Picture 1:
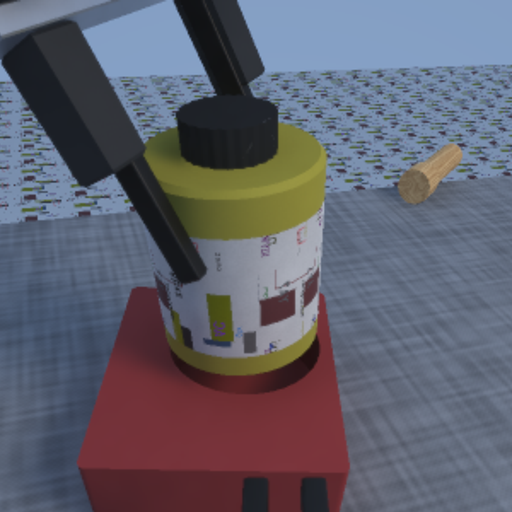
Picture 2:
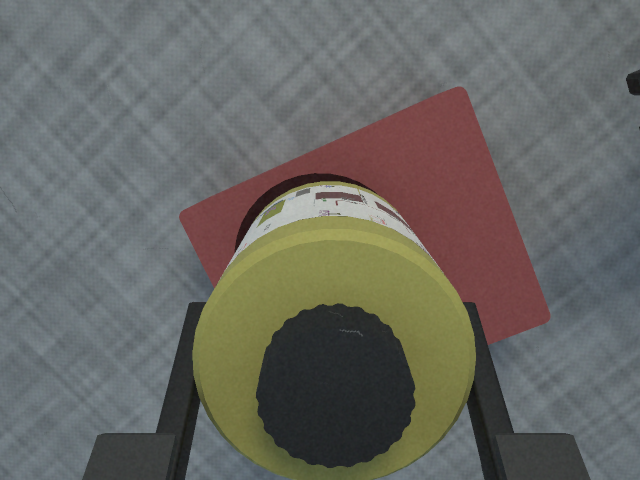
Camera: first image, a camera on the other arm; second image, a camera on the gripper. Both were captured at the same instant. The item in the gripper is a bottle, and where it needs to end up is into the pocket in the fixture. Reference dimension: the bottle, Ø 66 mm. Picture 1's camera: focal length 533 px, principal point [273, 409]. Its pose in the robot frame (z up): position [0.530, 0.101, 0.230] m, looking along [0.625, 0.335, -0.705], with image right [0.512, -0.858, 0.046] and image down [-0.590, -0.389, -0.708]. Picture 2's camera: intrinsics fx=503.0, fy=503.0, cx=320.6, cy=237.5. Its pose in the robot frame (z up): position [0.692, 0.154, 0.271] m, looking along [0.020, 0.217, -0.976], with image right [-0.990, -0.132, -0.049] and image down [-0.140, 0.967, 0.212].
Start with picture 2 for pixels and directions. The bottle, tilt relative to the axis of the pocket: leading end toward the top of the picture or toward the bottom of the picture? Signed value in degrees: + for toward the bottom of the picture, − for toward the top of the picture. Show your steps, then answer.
Leading end at [329, 268]
50 mm back along its center line: [332, 324]
If it were straight, that would be at [323, 316]
The difference has a component of 7.2 px toward the bottom of the picture
At about 3.4 px/mm, that's 7.2 / 3.4 = 2.1 mm
Its rear end leans asin(2.1 / 50) = 2° that way, so its leading end points toward the top of the picture
Answer: -2
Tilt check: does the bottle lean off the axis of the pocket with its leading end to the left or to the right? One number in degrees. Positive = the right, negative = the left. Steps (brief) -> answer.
Leading end at [329, 268]
50 mm back along its center line: [332, 324]
If it were straight, that would be at [323, 316]
The difference has a component of 8.9 px to the right
At about 3.6 px/mm, that's 8.9 / 3.6 = 2.5 mm
Its rear end leans asin(2.5 / 50) = 3° that way, so its leading end points to the left
Answer: -3
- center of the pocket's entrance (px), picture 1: [245, 343]
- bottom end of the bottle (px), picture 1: [241, 327]
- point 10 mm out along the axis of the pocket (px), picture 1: [245, 325]
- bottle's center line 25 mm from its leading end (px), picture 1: [238, 278]
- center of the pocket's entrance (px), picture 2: [320, 260]
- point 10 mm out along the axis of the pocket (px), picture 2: [319, 267]
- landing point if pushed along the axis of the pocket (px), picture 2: [330, 260]
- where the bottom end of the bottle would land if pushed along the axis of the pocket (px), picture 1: [241, 347]
